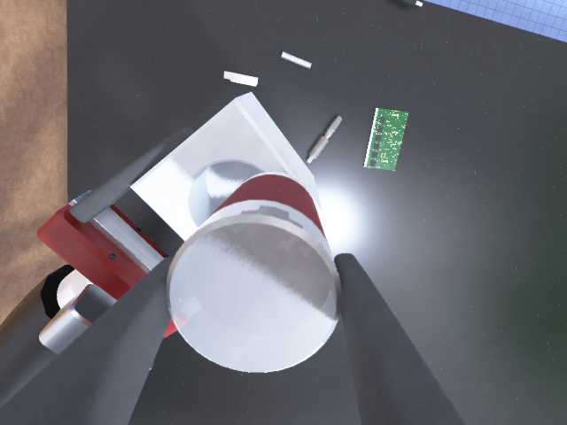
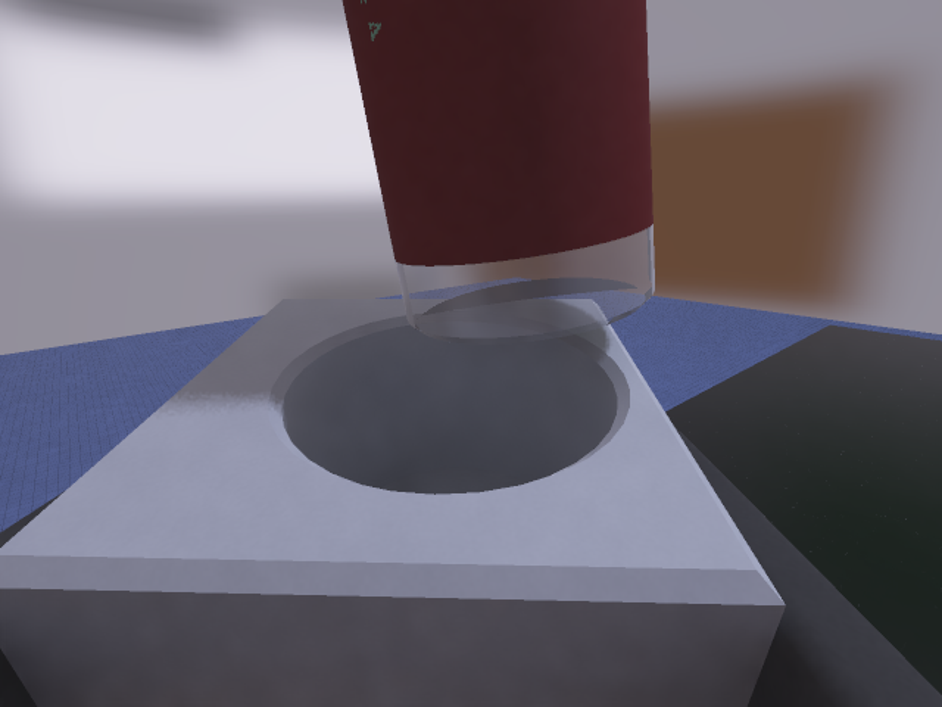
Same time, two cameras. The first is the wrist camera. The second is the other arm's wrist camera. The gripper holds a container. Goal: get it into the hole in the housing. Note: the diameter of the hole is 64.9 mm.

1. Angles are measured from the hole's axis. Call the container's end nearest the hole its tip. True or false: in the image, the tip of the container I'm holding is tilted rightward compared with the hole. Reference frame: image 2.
True
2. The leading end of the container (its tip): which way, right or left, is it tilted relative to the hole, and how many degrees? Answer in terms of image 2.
Right, 8.5°
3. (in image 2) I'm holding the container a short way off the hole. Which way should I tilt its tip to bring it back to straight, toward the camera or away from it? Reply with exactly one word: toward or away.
away
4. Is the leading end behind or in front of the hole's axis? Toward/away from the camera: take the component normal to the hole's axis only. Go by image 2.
behind
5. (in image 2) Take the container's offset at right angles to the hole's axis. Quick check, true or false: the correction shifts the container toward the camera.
True
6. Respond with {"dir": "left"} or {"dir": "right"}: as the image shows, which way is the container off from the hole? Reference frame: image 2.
{"dir": "right"}
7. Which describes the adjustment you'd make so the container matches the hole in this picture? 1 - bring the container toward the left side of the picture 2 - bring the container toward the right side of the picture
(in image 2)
1
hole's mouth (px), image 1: [234, 208]
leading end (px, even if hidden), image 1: [273, 213]
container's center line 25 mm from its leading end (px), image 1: [270, 224]
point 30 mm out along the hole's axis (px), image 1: [225, 228]
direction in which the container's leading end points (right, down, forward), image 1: [0.04, -0.23, 0.97]
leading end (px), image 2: [527, 304]
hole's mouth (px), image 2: [450, 373]
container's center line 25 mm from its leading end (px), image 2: [513, 194]
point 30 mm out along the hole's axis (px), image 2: [446, 222]
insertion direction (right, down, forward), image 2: [0.01, 0.91, 0.41]
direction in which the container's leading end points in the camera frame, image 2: [0.15, 0.94, 0.31]
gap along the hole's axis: 6.7 mm
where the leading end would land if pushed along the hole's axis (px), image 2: [525, 331]
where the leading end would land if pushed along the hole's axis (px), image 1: [273, 209]
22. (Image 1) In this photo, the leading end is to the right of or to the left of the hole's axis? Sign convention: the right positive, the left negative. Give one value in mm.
26.3
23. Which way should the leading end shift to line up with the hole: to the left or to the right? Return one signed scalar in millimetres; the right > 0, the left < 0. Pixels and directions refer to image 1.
-26.3
